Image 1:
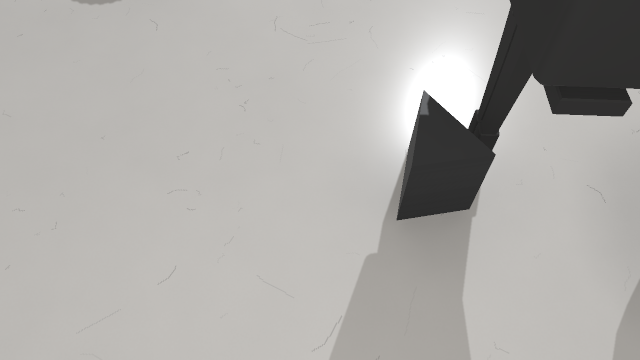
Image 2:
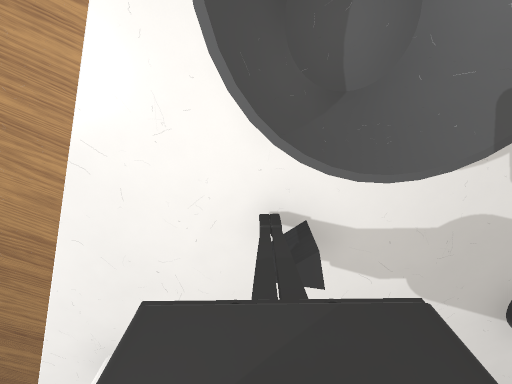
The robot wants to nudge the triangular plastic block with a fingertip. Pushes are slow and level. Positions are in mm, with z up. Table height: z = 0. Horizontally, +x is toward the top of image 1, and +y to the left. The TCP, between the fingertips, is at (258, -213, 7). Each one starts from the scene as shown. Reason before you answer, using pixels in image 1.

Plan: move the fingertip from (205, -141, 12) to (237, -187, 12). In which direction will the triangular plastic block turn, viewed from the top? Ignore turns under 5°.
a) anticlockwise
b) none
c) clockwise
Center of mass: (433, 165)
Path: (315, 243) to (426, 176)
The line of the push goes through the center of mass.
The fingertip meets that side 48° from head-on, so it slides along it, and the force ends up right of the center of mass.
That turns it counterclockwise.
Answer: a

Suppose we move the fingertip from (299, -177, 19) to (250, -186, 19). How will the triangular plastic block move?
Center of mass: (433, 165)
Path: (392, 63) to (424, 142)
The line of the push goes through the center of mass.
That leaves almost no lever to turn it.
Answer: It slides along with almost no turn.
